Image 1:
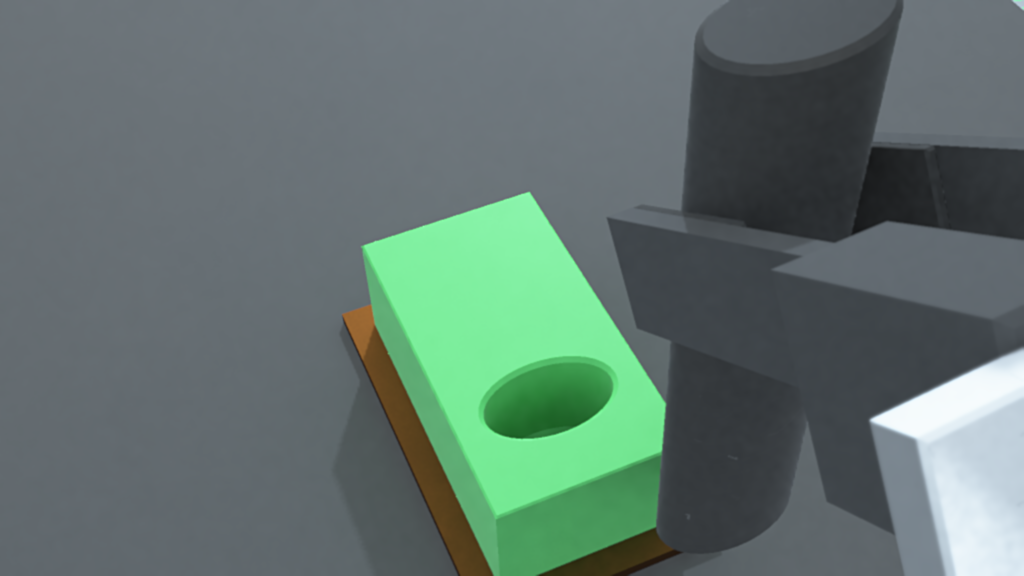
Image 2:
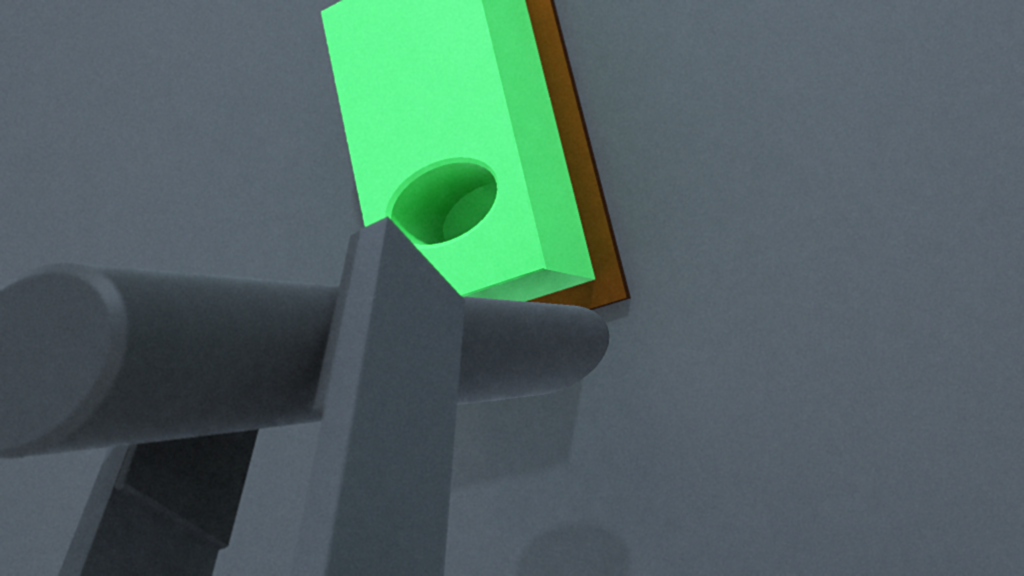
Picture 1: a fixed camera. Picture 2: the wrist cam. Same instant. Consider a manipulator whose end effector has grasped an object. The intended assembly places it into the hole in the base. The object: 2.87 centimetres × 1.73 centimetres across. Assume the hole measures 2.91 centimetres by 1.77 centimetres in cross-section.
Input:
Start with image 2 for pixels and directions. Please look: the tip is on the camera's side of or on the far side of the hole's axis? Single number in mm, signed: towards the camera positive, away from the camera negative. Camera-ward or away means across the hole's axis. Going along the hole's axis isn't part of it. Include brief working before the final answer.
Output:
Image 2: tip at (549, 350), hole at (440, 203)
Image 1: tip at (723, 508), hole at (548, 396)
Let g be the gap along the axis, d the offset away from image 2's camera, and s the offset downward in image 2
s ≈ 27.8 mm
In image 2 it looks -30.3 mm out along the axis: 0.54 g + 0.83 d - 0.1 s = -30.3
In image 1 it looks 33.5 mm across the axis (right is positive): -1.0 d - 0.02 s = 33.5
Solving: g = 1.4 mm, d = -34.1 mm
Final answer: +34.1
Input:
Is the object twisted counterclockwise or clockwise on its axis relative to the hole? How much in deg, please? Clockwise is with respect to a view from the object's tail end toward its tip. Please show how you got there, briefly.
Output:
Across its tip, its midline runs from (539, 316) to (560, 385)
Matched to the hole, that would run from (541, 315) to (558, 386)
So it's rolled about 4° counterclockwise
Final answer: counterclockwise, 4°
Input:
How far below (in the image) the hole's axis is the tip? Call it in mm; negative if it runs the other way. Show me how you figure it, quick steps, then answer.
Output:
Tip at (549, 350), hole at (440, 203)
Gap along the axis ≈ 1.9 mm
Pushed straight in, it lands at (553, 350)
Its miss has a component of 126.1 px down in the image
Scale that way ≈ 4.54 px/mm
Offset = 126.1 / 4.54 = 27.8 mm
Final answer: +27.8
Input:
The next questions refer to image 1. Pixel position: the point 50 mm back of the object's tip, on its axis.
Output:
(748, 349)
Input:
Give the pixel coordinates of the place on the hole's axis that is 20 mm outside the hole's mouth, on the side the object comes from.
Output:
(548, 336)
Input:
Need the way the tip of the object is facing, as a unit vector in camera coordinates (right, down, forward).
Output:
[0.05, 0.65, 0.76]
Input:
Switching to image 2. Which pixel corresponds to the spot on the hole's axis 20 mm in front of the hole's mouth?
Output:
(390, 189)
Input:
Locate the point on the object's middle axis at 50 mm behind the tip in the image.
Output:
(415, 353)
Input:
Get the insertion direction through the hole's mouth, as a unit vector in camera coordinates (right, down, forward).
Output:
[0.45, 0.07, 0.89]
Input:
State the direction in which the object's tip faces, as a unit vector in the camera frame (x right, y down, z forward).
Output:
[0.47, 0.05, 0.88]
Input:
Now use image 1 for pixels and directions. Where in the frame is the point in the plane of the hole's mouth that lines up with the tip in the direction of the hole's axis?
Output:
(722, 513)
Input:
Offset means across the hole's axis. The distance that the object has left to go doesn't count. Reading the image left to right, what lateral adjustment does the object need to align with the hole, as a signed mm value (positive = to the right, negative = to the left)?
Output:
-36.5 mm
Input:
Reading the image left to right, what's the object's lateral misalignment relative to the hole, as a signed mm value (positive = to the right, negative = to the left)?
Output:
+36.5 mm
